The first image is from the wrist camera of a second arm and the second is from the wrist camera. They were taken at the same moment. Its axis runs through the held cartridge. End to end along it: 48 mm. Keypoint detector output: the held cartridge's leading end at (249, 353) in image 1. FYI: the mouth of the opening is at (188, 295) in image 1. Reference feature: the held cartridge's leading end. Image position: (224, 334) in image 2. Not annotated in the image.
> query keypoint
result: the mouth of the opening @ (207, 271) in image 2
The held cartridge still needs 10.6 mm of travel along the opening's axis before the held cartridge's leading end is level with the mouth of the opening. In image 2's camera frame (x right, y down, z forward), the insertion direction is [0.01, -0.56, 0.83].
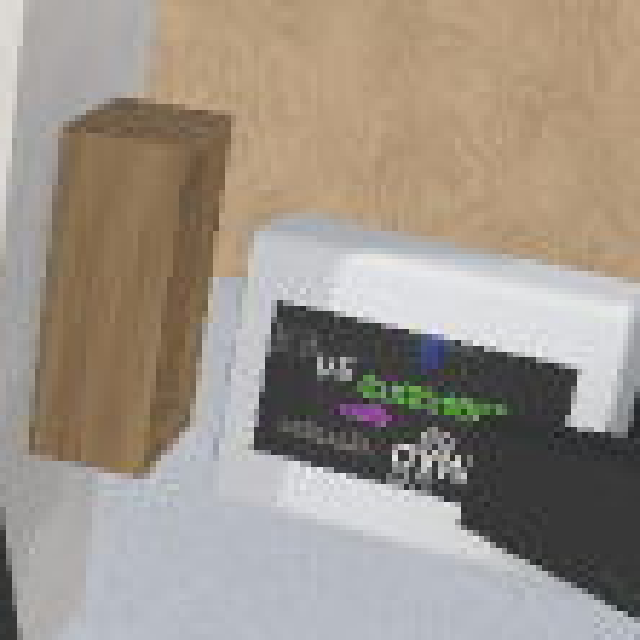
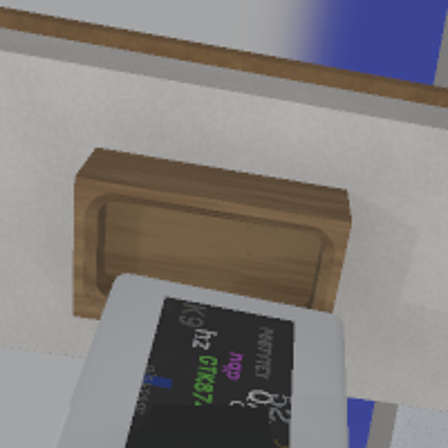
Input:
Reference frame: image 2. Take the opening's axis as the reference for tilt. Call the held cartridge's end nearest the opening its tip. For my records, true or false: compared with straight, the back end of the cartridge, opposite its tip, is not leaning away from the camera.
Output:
False
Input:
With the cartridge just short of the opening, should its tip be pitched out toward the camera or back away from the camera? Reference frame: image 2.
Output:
Back away from the camera
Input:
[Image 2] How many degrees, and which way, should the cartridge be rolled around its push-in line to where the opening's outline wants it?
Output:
3° counterclockwise.
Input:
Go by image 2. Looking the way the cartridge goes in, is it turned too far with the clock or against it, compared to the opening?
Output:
With it
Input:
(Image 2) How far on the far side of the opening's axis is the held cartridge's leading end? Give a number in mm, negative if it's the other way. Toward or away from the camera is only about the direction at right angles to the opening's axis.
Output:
+6
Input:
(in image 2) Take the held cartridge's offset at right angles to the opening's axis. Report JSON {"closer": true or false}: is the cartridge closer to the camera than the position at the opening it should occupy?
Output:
{"closer": false}
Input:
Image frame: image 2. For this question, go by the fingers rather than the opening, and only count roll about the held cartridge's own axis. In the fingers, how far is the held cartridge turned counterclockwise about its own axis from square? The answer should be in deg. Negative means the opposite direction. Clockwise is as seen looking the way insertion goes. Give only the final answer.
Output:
-12
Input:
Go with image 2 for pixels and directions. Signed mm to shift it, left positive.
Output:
5 mm
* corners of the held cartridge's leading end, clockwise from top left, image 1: (250, 230), (290, 213), (249, 465), (208, 494)
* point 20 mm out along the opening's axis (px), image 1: (333, 322)
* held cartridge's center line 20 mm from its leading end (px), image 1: (395, 388)
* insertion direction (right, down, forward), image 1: [-0.93, -0.21, 0.30]
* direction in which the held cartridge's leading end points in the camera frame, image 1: [-0.88, -0.24, 0.40]
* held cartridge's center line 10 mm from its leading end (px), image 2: (219, 372)
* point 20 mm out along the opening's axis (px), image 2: (194, 325)
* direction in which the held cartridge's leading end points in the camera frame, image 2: [0.03, -0.66, 0.75]
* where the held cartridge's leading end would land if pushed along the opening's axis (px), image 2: (229, 306)
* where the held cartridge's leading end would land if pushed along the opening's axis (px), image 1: (172, 338)
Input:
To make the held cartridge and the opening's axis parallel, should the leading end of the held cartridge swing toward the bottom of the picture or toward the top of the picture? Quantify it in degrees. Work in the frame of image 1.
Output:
2° down
